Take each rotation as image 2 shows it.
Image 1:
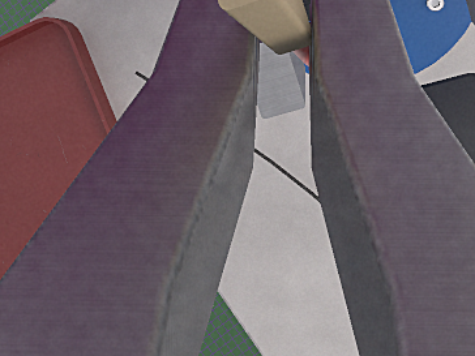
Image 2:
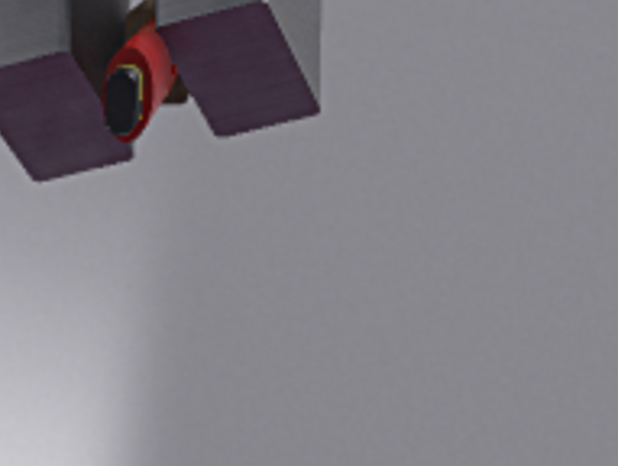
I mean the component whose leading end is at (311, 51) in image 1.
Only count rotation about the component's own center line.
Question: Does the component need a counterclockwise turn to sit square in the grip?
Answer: yes
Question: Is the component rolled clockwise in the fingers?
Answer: yes
